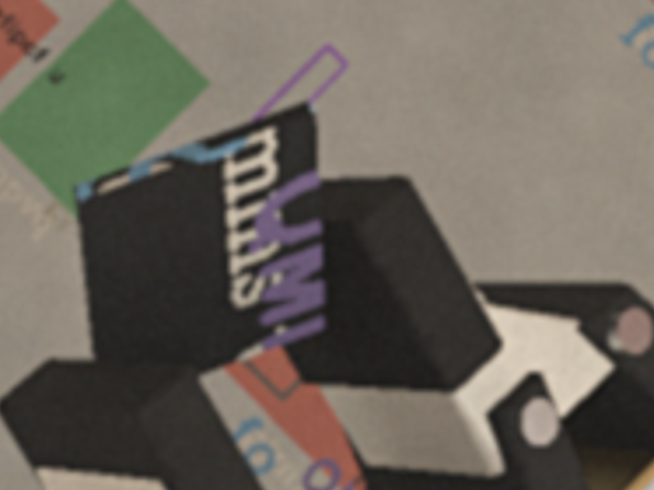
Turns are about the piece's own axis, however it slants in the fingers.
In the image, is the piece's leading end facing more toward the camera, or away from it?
toward
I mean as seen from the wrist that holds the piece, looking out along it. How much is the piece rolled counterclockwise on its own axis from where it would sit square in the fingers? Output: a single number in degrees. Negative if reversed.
22
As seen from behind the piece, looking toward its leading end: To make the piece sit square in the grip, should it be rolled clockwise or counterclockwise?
clockwise
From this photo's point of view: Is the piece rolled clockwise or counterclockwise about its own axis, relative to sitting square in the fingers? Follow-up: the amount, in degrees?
22° clockwise
